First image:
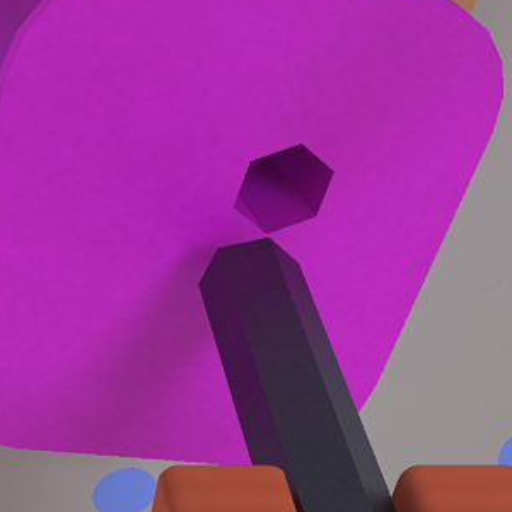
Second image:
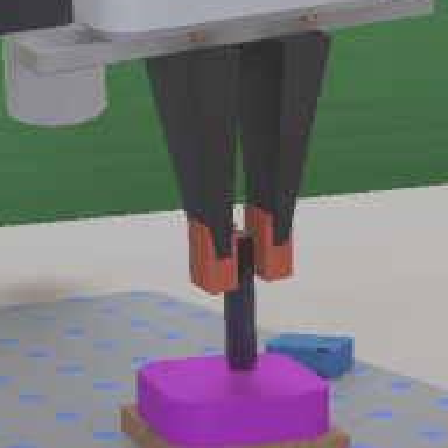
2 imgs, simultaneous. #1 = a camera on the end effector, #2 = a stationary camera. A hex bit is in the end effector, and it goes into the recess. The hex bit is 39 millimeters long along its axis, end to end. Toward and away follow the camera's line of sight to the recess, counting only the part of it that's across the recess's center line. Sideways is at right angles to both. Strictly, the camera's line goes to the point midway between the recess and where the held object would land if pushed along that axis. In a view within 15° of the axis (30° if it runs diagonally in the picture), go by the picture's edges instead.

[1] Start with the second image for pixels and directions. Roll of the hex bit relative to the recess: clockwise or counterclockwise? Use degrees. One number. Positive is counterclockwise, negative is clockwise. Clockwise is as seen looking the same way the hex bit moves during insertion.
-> -2
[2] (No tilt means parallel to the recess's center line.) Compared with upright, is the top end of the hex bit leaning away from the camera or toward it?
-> toward
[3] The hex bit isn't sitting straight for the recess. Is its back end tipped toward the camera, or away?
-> Toward
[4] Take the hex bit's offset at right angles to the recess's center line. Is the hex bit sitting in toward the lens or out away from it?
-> in
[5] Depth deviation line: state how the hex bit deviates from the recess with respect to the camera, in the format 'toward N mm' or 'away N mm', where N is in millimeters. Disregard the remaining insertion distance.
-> toward 7.4 mm
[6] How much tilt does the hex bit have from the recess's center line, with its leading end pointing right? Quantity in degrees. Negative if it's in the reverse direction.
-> 1
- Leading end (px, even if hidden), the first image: [246, 270]
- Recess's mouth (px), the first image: [283, 189]
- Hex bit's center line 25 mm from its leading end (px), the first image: [323, 490]
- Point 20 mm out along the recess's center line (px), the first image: [383, 316]
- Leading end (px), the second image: [241, 364]
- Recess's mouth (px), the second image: [242, 369]
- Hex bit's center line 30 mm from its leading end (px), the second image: [238, 264]
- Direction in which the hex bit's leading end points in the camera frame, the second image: [0.01, 0.97, 0.25]
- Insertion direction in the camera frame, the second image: [0.00, 1.00, 0.07]
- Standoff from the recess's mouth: 3.1 mm
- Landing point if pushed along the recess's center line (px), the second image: [241, 375]
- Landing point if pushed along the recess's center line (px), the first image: [234, 251]
